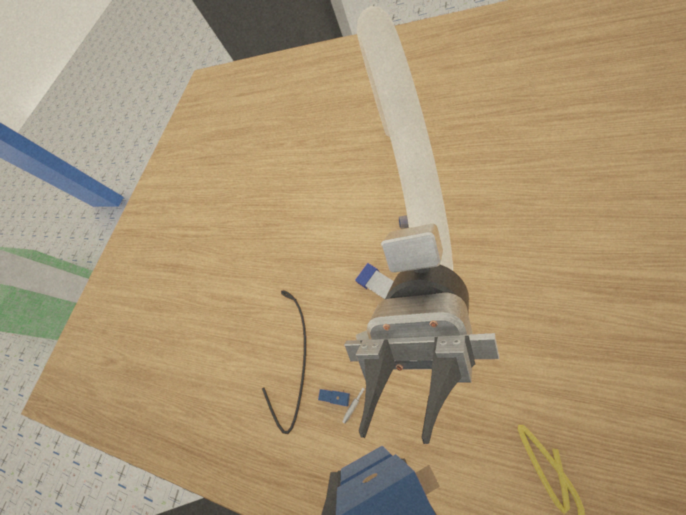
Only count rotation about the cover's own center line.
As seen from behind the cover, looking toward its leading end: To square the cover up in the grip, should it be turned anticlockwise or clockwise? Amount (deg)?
25° clockwise
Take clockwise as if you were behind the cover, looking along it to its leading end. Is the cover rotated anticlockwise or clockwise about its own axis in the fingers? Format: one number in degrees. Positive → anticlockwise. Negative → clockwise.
25
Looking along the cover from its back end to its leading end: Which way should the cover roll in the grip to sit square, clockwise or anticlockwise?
clockwise
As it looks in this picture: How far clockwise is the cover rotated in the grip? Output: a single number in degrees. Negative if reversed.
-25
